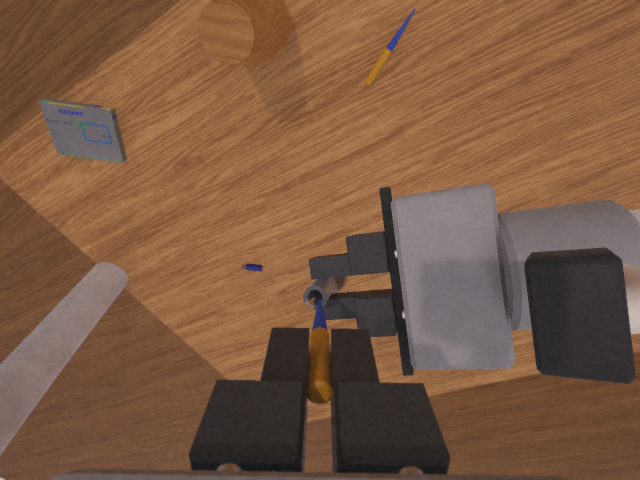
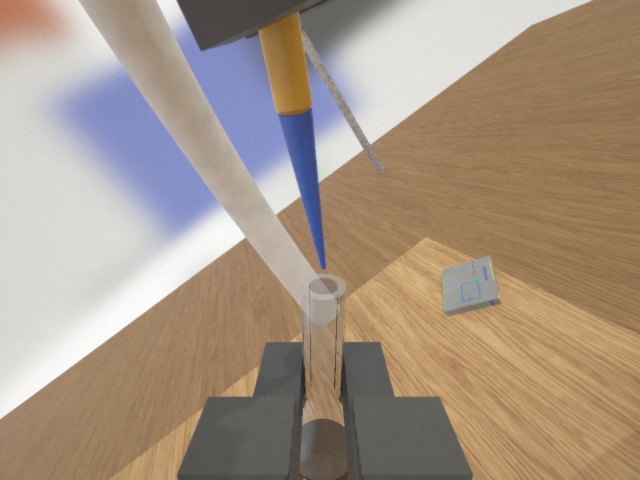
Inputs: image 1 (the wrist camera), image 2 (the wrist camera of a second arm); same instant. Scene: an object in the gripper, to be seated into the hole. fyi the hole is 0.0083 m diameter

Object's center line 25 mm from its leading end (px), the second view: (307, 180)
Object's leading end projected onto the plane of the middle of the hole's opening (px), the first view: (322, 297)
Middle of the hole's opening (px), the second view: (323, 286)
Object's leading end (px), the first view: (319, 300)
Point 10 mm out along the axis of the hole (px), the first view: (311, 301)
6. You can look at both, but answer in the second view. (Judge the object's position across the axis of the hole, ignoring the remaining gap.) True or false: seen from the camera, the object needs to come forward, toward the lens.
False
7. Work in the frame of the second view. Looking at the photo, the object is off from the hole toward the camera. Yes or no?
Yes
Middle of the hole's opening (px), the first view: (315, 297)
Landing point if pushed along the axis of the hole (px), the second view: (323, 293)
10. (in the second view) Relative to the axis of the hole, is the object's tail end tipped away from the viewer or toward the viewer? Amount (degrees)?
Toward, 7°
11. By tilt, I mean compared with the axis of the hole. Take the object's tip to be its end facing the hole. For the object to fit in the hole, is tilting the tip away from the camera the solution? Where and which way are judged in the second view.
No
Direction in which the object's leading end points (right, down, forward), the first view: [0.00, -0.17, 0.99]
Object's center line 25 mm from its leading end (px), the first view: (319, 319)
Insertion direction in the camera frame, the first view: [0.14, -0.03, 0.99]
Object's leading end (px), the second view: (323, 268)
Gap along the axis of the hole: 8 mm
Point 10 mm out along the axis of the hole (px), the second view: (323, 255)
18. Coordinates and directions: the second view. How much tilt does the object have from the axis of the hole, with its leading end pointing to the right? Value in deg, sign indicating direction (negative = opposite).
8
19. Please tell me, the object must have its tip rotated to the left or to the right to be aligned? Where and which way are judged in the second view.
To the left.
